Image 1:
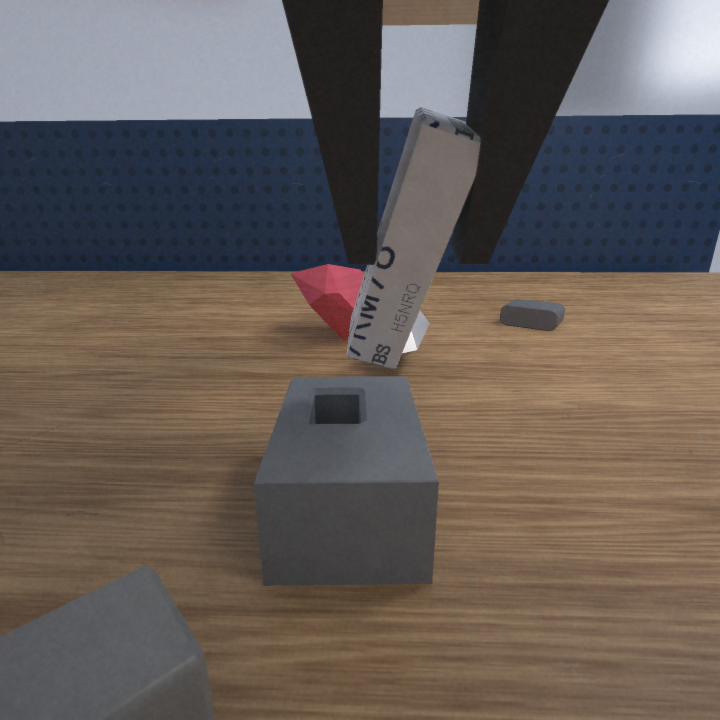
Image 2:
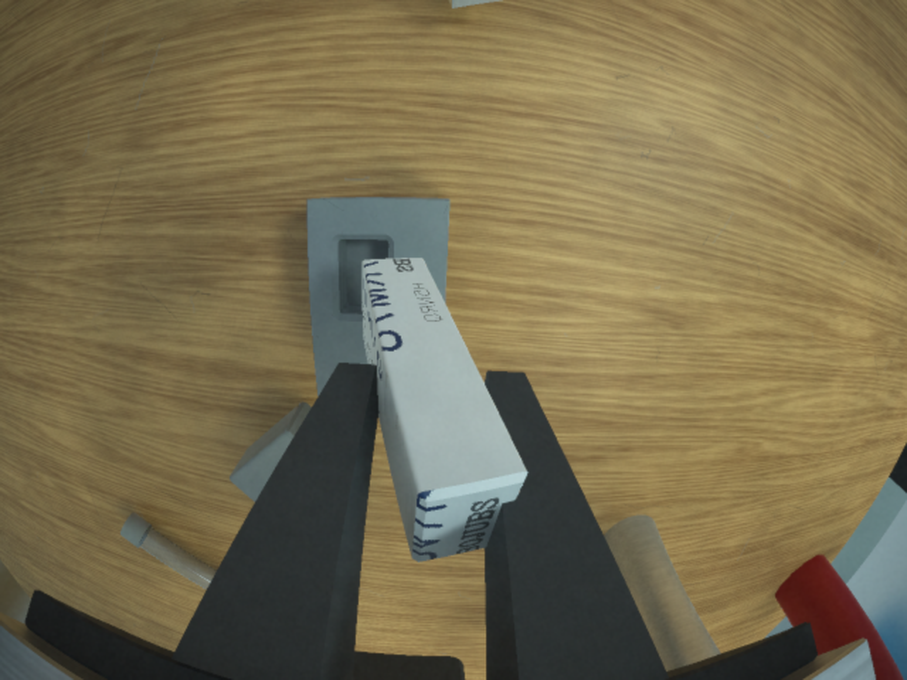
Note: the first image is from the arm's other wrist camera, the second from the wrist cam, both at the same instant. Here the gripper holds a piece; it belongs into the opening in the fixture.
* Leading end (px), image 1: [371, 343]
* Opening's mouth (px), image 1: [335, 404]
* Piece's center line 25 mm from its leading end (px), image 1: [401, 259]
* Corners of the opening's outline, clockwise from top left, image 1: [314, 389], [359, 389], [360, 420], [307, 421]
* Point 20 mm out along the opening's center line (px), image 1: [334, 336]
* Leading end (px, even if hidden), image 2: [390, 297]
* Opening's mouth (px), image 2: [362, 278]
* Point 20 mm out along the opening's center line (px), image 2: [345, 298]
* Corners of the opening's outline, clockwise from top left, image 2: [336, 240], [387, 240], [387, 316], [338, 315]
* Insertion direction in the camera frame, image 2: [-0.03, -0.36, 0.93]
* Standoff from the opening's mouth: 18.0 mm
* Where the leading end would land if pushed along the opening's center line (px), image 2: [399, 279]
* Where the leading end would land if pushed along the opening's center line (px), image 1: [371, 404]

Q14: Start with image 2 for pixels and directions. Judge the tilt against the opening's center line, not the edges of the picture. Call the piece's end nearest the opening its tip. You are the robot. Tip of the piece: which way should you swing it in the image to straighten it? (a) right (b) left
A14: a

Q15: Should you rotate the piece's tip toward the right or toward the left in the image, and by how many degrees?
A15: Toward the right, 14.7°

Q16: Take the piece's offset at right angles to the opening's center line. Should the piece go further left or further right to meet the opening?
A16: left

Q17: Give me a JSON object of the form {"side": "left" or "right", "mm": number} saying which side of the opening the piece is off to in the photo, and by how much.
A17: {"side": "right", "mm": 10.0}

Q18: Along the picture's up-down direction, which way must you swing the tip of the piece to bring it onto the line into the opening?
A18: Downward

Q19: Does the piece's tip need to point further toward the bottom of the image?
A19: Yes

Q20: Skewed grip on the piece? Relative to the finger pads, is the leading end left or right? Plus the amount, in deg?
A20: 15.9° left

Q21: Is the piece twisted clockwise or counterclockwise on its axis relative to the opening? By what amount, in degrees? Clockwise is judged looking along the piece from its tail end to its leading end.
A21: 1.1° clockwise

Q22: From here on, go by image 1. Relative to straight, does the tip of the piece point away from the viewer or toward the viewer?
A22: away

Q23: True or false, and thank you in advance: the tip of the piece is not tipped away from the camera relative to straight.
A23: False
